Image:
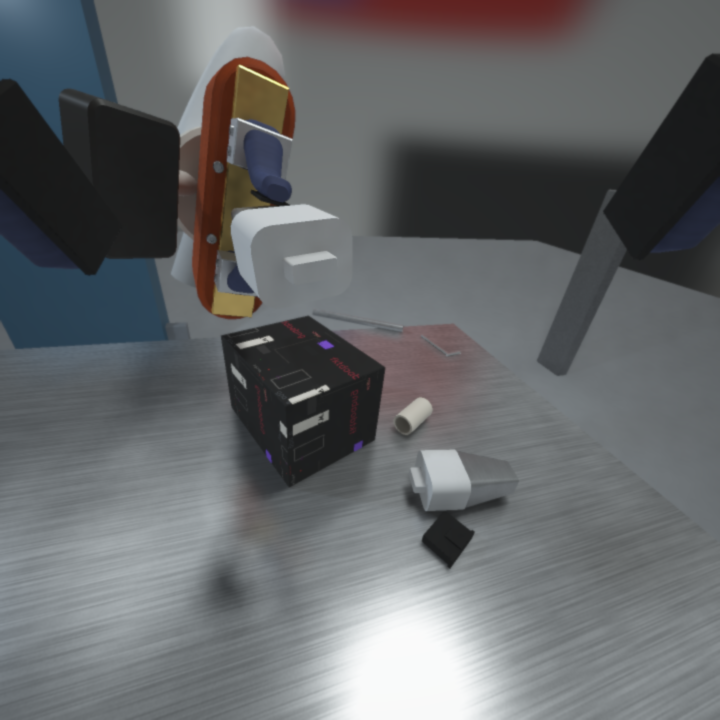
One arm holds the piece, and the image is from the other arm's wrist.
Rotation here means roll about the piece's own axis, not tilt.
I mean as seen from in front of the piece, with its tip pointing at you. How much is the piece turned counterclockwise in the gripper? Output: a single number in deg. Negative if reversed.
18
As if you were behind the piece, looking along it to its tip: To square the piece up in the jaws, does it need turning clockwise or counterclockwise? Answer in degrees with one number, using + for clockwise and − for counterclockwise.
-18
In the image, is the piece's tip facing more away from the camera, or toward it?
Toward
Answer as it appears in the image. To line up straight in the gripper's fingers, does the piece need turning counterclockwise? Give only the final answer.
No
